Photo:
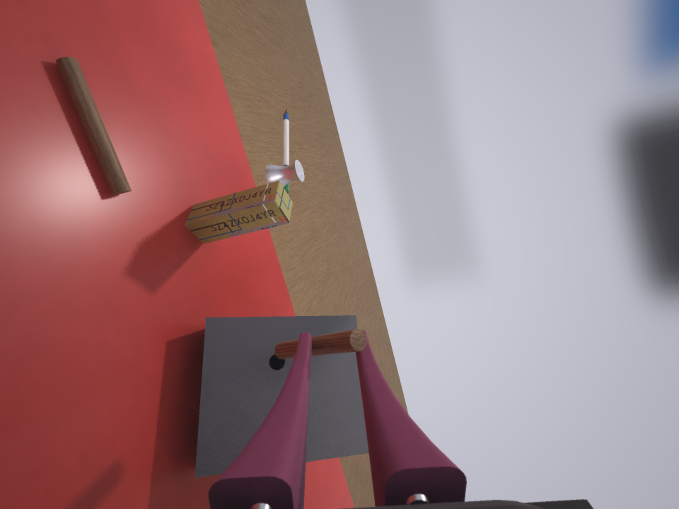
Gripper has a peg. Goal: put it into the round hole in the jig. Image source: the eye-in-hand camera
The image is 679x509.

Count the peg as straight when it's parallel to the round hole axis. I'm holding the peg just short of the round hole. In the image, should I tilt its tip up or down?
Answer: Down
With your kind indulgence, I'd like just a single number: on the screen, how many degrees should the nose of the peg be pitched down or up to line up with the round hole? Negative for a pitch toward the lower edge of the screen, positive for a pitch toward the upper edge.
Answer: -2°
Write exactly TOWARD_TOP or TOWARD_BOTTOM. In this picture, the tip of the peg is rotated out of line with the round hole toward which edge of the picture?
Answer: TOWARD_TOP
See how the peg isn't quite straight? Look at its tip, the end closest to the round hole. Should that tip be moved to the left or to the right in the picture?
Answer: Right
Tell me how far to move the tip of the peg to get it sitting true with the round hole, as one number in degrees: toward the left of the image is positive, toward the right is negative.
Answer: -20°
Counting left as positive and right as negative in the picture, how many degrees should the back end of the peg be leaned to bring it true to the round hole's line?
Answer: 20°
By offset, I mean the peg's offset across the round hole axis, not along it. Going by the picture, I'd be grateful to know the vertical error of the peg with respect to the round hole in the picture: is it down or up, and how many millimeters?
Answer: Up, 4 mm
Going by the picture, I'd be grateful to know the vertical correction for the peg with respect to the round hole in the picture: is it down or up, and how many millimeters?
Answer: Down, 4 mm
